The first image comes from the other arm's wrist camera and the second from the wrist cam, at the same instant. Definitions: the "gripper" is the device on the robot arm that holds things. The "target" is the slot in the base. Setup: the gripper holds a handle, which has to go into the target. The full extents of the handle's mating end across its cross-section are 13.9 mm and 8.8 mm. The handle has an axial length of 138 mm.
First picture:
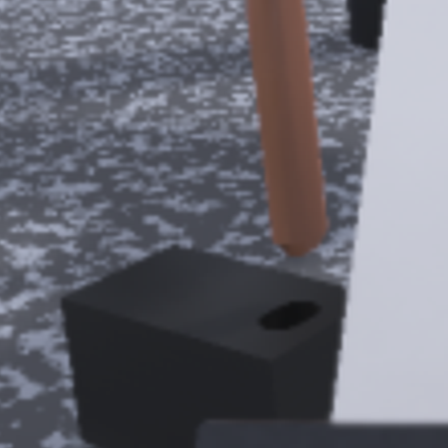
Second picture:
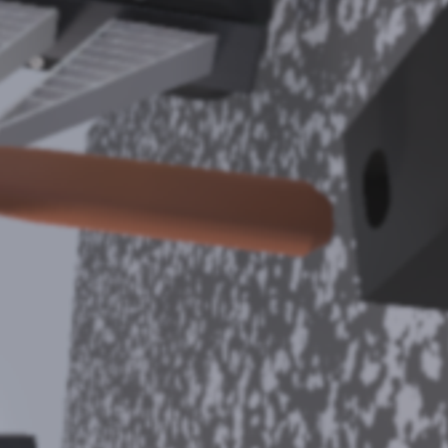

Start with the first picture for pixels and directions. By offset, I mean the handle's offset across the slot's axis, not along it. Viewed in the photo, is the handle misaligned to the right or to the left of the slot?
Right
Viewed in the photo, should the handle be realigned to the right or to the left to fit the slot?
Left
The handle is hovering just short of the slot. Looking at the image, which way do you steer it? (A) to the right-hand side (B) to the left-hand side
B
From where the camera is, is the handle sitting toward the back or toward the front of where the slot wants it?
back
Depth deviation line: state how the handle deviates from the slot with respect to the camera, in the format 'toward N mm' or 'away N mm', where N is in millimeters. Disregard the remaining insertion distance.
away 9.6 mm
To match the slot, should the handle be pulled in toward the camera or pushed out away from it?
Pulled in
